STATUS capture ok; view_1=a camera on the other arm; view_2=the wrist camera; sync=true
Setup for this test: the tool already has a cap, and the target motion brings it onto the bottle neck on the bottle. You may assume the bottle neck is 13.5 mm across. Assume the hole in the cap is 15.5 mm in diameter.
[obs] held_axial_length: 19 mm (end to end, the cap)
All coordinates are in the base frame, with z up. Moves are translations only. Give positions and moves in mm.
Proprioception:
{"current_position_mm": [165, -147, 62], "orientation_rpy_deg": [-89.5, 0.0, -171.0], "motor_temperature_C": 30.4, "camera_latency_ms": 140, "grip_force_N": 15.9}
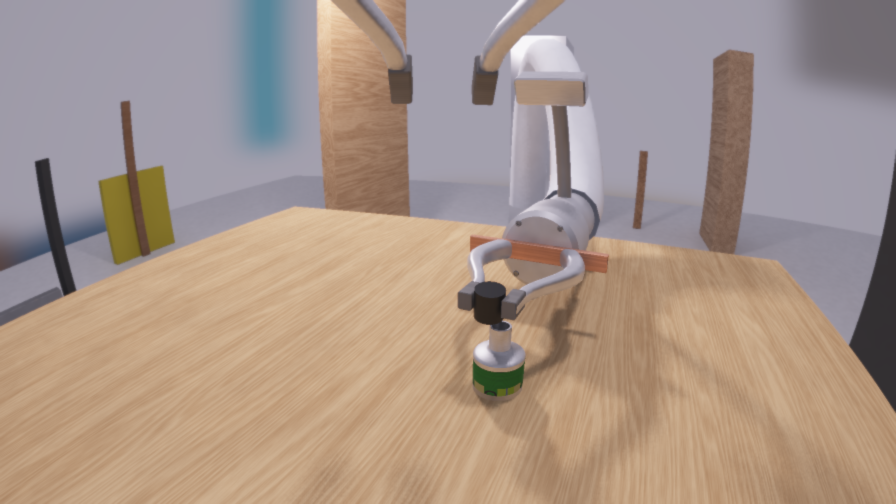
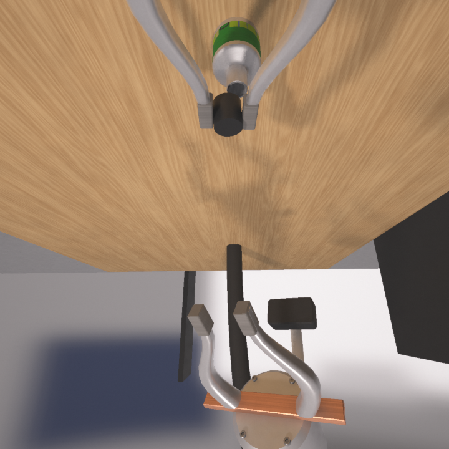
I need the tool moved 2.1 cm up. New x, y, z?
[165, -147, 83]
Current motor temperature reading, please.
30.4 C
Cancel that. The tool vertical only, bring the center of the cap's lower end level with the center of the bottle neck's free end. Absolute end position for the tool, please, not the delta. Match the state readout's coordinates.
[165, -147, 55]
